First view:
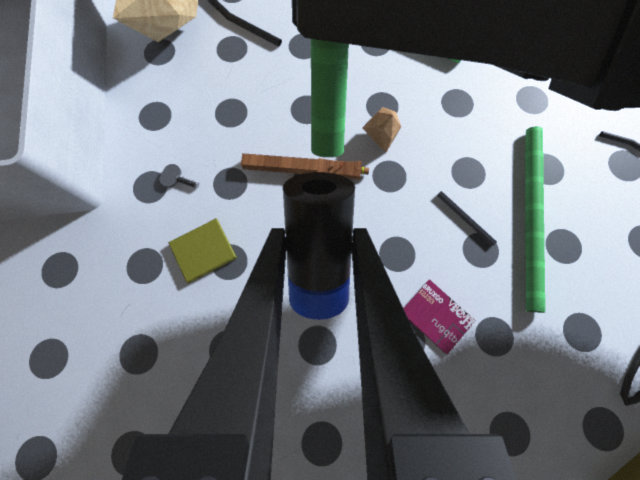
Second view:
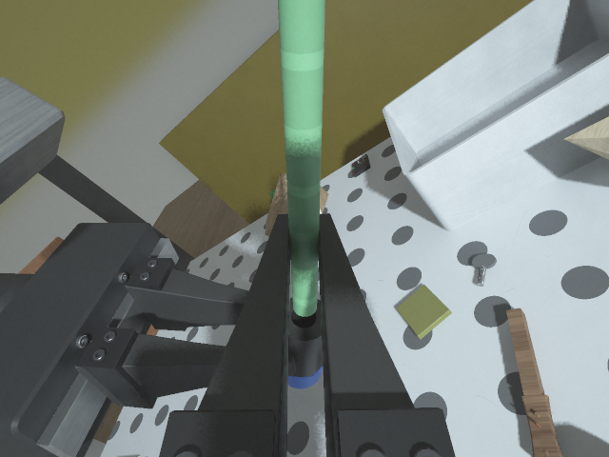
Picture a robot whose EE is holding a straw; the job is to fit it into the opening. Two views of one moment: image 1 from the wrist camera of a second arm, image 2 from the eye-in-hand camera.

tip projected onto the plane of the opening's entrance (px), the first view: (327,186)
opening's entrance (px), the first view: (318,186)
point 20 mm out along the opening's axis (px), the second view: (306,286)
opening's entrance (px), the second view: (303,316)
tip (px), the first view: (327,150)
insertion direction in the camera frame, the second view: [-0.04, 0.73, 0.68]
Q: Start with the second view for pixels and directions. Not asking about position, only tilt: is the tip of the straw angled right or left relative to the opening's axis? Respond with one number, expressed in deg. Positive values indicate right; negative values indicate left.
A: 3
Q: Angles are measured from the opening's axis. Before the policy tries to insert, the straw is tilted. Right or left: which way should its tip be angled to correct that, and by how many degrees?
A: Left, 3 degrees
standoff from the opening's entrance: 11 mm
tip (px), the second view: (305,306)
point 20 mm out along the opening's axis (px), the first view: (318,117)
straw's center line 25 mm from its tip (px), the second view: (304,262)
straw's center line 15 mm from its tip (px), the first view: (328,95)
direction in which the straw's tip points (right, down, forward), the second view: [0.01, 0.73, 0.68]
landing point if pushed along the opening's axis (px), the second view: (303,322)
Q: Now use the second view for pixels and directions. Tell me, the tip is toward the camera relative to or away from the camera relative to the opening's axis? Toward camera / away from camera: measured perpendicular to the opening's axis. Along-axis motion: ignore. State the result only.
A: toward
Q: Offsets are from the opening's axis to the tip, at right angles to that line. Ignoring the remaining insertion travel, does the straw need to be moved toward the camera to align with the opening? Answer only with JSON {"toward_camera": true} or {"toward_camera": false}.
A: {"toward_camera": false}
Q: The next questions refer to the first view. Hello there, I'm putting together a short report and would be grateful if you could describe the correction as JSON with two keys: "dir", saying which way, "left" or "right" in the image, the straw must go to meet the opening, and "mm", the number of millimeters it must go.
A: {"dir": "left", "mm": 2}
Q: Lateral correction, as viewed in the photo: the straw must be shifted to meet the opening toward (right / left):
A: Left
